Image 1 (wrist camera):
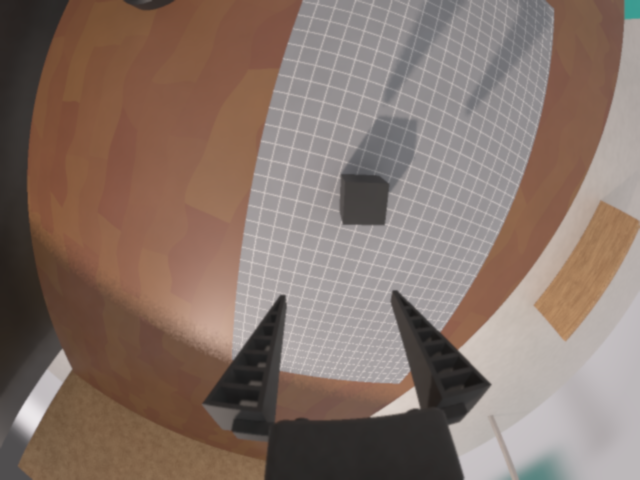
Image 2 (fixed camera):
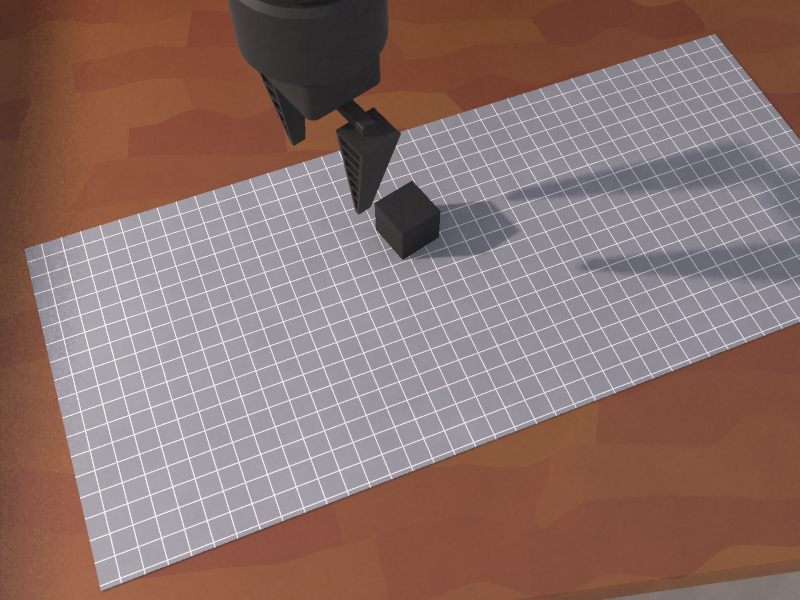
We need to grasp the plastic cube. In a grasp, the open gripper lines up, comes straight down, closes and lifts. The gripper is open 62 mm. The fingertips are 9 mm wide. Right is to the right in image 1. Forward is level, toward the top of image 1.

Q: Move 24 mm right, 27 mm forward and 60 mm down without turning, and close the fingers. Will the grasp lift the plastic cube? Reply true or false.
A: true

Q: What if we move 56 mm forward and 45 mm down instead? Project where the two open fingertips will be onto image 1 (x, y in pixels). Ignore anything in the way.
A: (289, 186) and (383, 184)

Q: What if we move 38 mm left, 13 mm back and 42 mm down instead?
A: (244, 278) and (324, 276)
